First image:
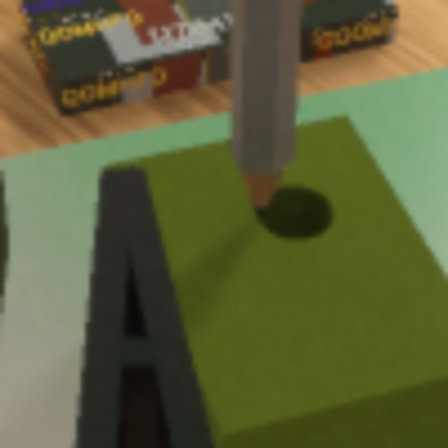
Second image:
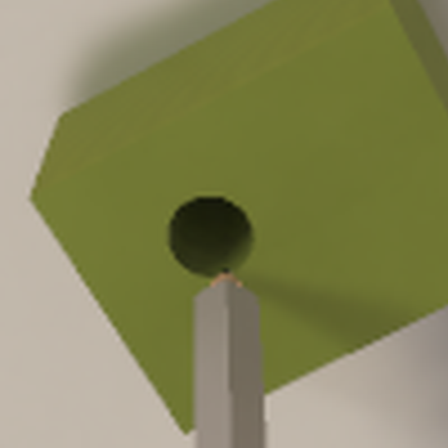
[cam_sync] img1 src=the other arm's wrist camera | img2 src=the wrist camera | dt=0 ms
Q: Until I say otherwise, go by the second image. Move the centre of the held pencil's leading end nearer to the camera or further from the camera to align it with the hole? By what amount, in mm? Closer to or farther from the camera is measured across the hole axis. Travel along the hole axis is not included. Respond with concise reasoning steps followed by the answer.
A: The second image: leading end at (225, 272), hole at (210, 237)
The first image: leading end at (260, 215), hole at (295, 212)
Let g be the gap along the axis, d the offset away from the second image's camera, and s the offset to the right in the second image
s ≈ 2.3 mm
In the second image it looks 3.8 mm out along the axis: 0.37 g + 0.93 d - 0.01 s = 3.8
In the first image it looks -0.8 mm out along the axis: 0.73 g + 0.16 d - 0.67 s = -0.8
Solving: g = 0.1 mm, d = 4.1 mm
So: nearer, 4.1 mm
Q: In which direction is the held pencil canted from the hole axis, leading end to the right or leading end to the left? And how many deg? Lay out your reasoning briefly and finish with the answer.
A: Leading end at (225, 272)
30 mm back along its center line: (228, 383)
If it were straight, that would be at (212, 379)
The difference has a component of 17.0 px to the right
At about 9.3 px/mm, that's 17.0 / 9.3 = 1.8 mm
Its back end leans asin(1.8 / 30) = 3° that way, so its leading end points to the left
So: left, 3°
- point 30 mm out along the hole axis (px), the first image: (309, 32)
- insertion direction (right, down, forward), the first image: [-0.03, 0.79, 0.62]
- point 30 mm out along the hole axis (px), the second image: (195, 341)
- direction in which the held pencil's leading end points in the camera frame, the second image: [-0.10, -0.54, 0.83]
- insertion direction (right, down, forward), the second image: [-0.04, -0.53, 0.85]
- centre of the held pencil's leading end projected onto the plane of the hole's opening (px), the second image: (225, 272)
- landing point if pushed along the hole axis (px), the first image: (260, 216)
